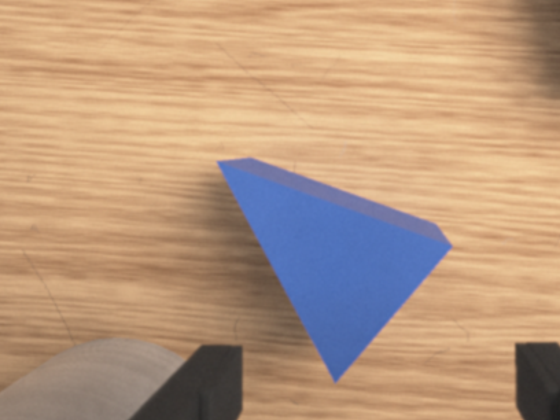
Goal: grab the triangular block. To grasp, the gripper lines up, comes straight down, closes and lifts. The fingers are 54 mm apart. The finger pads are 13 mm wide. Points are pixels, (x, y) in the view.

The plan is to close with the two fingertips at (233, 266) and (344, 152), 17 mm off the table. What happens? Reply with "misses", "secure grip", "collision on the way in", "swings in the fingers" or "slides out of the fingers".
secure grip
